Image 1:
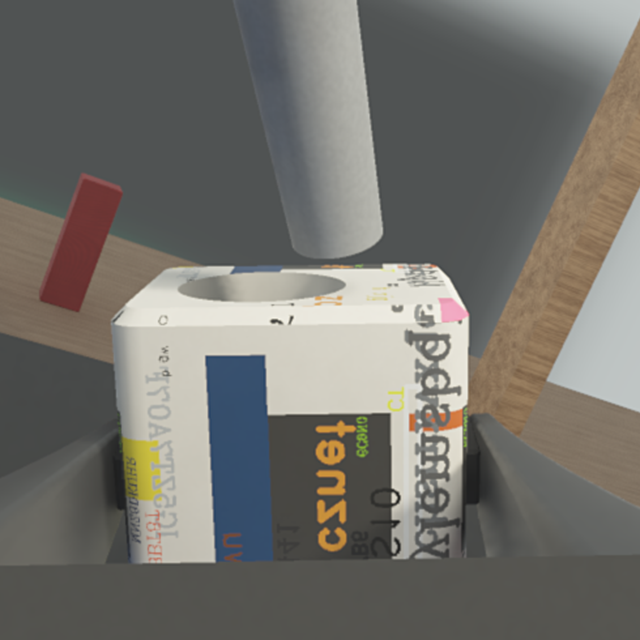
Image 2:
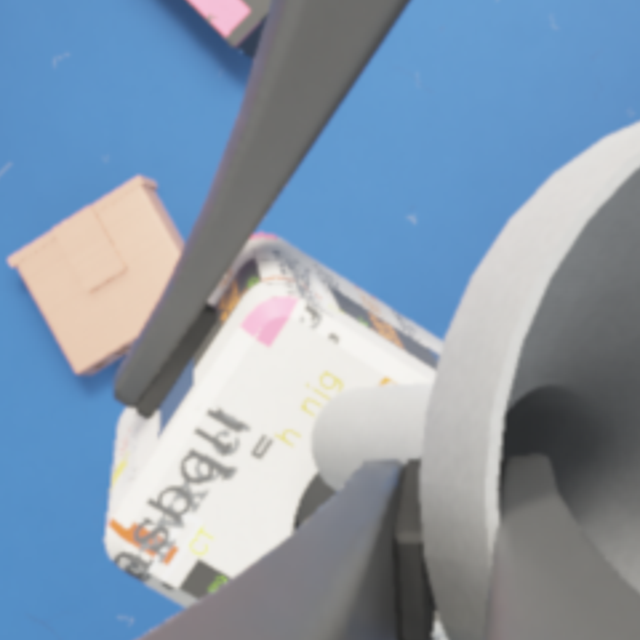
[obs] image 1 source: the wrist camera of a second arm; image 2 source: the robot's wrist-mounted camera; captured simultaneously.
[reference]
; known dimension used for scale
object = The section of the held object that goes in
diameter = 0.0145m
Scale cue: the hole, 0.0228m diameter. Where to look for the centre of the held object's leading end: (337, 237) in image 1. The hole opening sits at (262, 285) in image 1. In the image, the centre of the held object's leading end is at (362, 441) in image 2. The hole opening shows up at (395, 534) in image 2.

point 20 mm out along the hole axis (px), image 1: (257, 135)
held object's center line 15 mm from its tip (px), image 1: (317, 124)
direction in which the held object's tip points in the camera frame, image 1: [0.14, 0.84, 0.52]
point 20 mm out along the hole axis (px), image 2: (417, 589)
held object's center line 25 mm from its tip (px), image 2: (461, 450)
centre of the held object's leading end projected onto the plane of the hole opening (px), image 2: (356, 425)
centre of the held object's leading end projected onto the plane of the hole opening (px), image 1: (338, 295)
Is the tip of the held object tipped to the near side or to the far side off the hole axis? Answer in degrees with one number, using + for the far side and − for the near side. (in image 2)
4
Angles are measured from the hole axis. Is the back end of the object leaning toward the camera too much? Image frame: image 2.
Yes
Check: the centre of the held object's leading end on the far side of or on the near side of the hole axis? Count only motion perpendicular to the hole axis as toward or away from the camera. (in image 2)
near side
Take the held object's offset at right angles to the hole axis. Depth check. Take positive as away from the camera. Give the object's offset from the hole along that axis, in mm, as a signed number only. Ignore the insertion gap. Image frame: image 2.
-13.1
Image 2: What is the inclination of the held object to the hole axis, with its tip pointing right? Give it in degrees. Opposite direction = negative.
-19
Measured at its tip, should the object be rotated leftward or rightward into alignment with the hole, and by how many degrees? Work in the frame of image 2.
Rightward, 19°
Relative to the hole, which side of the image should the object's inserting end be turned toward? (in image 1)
Left
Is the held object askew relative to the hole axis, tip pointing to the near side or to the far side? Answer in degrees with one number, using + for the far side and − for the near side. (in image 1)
18
